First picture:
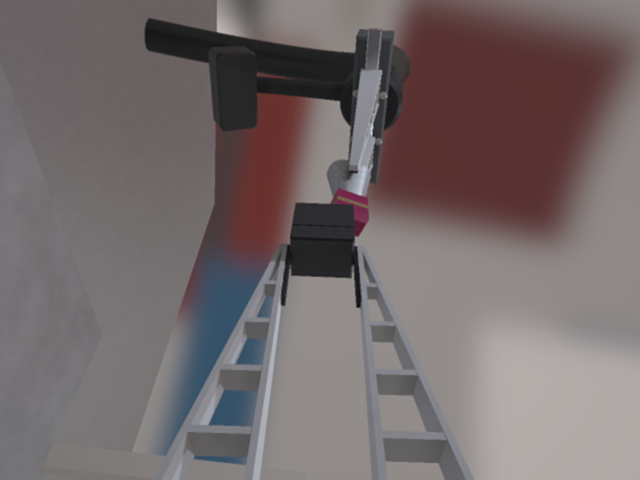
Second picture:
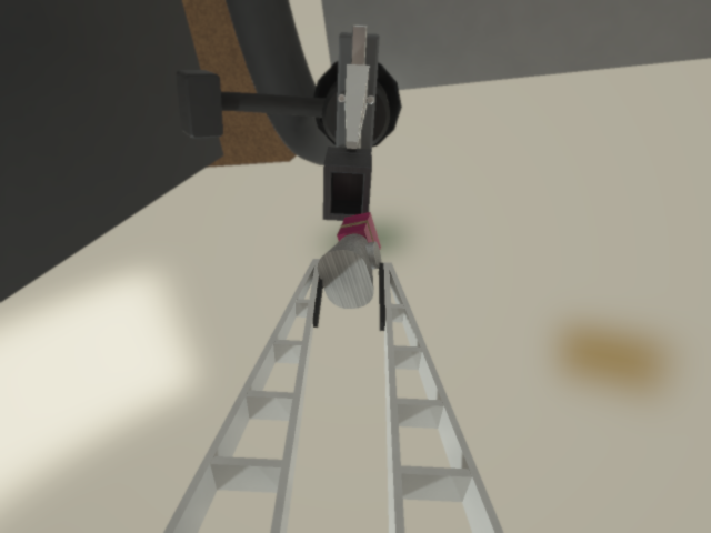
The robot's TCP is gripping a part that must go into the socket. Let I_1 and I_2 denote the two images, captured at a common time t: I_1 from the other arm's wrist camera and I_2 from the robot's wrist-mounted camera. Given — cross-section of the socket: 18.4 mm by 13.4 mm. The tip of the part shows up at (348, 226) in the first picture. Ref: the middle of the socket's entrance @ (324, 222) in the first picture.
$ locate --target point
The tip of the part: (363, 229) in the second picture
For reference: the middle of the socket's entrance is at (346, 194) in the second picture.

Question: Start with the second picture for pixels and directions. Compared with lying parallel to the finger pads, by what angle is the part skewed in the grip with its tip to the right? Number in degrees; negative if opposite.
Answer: 9
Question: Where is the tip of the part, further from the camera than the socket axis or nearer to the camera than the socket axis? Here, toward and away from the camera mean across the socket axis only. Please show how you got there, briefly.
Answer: The second picture: tip at (363, 229), socket at (346, 194)
The first picture: tip at (348, 226), socket at (324, 222)
Let g be the gap along the axis, d the offset away from the second picture's camera, and s the offset to the right in the second picture
s ≈ 8.0 mm
In the second picture it looks 13.8 mm out along the axis: 0.37 g + 0.93 d - 0.05 s = 13.8
In the first picture it looks -1.3 mm out along the axis: 0.56 g + 0.02 d - 0.83 s = -1.3
Solving: g = 9.1 mm, d = 11.6 mm
So: further
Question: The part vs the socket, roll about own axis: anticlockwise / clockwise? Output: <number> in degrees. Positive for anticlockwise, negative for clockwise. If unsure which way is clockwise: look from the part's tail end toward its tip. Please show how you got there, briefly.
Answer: Across its tip, its midline runs from (353, 232) to (374, 227)
Matched to the socket, that would run from (352, 228) to (375, 231)
So it's rolled about 19° anticlockwise
So: 19
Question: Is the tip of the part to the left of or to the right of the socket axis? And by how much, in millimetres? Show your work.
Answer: Tip at (363, 229), socket at (346, 194)
Gap along the axis ≈ 9.2 mm
Pushed straight in, it lands at (364, 220)
Its miss has a component of 18.7 px to the right
Scale that way ≈ 2.33 px/mm
Offset = 18.7 / 2.33 = 8.0 mm
So: right, 8.0 mm
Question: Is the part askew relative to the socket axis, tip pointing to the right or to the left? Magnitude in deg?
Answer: right, 9 deg
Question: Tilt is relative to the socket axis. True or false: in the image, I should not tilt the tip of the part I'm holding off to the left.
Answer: False
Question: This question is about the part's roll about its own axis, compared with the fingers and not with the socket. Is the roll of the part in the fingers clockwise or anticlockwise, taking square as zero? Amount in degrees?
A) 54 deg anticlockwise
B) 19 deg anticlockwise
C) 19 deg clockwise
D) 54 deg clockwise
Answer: B
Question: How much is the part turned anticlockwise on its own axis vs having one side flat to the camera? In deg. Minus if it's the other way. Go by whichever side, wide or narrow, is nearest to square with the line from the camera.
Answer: 34
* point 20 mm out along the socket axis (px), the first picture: (325, 199)
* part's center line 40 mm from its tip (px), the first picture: (348, 176)
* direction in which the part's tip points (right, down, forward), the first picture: [-0.05, 0.70, -0.71]
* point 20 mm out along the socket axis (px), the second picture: (344, 214)
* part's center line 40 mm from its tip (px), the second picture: (346, 279)
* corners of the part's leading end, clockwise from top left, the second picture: (348, 217), (370, 212), (379, 242), (357, 246)
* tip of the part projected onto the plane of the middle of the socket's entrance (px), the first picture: (349, 237)
